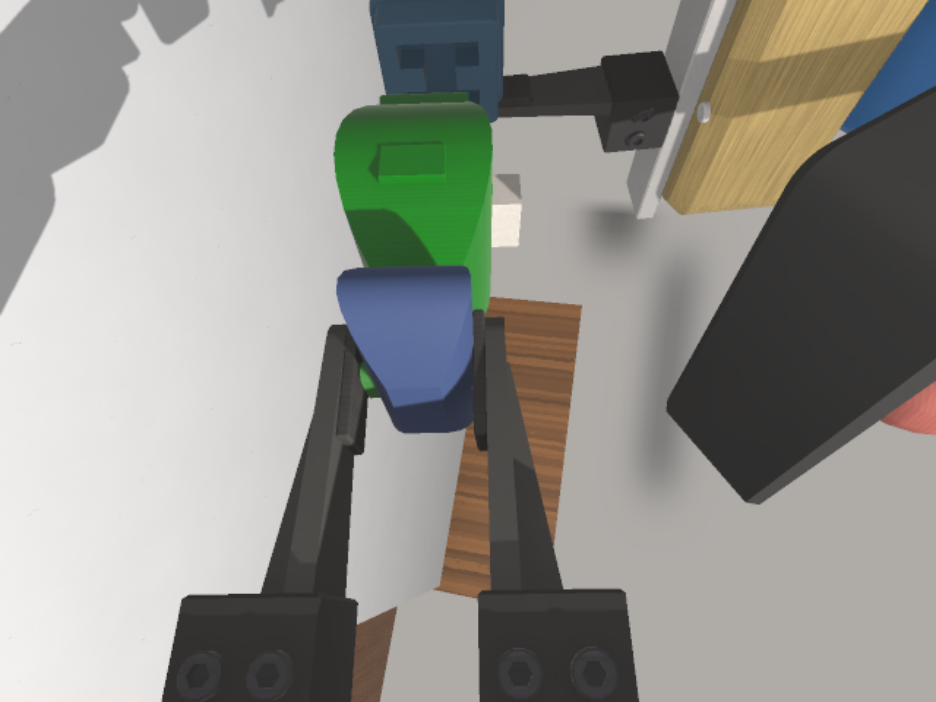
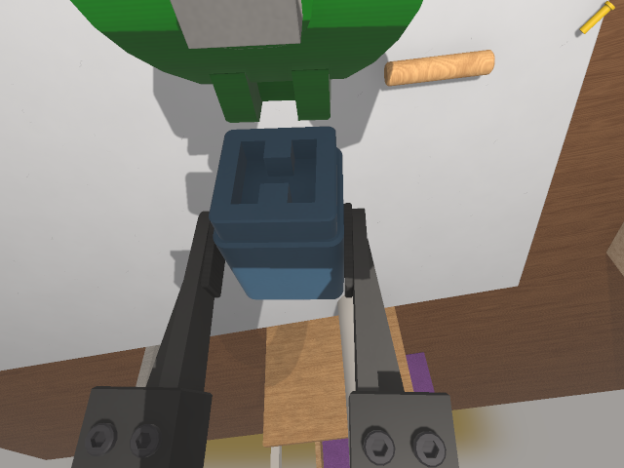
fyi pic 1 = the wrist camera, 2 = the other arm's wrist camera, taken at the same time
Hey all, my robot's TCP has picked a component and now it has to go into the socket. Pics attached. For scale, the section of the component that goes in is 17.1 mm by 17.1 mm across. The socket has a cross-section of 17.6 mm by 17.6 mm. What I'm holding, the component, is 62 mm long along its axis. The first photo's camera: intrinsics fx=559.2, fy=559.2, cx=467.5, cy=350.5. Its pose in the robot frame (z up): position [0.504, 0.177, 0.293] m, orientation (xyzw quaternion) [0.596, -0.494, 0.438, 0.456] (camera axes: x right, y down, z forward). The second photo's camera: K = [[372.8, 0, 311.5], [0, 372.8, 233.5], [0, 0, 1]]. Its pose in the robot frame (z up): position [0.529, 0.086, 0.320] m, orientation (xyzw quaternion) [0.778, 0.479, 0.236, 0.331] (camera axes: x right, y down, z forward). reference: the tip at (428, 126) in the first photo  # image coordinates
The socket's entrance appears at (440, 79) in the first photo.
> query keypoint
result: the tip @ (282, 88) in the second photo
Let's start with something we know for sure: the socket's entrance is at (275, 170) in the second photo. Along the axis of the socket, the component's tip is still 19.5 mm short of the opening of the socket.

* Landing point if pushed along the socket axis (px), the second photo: (294, 162)
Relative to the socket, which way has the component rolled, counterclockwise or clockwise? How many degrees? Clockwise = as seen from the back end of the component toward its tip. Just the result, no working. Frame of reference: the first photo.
Clockwise, 1°
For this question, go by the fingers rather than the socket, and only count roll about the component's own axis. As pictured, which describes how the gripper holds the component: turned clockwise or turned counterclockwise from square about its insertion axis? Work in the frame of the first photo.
It's held turned clockwise from square.
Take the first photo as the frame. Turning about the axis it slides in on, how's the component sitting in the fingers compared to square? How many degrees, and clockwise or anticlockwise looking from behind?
3 degrees clockwise
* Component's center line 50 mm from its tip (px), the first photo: (422, 343)
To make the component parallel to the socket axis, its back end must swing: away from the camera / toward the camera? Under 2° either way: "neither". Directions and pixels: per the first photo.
neither
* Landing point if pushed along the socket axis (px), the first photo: (430, 63)
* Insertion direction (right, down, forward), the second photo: [0.07, 0.50, 0.86]
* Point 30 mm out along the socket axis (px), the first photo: (438, 179)
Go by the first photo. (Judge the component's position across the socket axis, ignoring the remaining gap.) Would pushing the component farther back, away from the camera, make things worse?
No
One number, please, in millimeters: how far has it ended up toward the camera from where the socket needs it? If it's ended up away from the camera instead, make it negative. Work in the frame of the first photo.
+3.9 mm
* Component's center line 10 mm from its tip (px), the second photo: (272, 33)
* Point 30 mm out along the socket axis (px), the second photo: (244, 38)
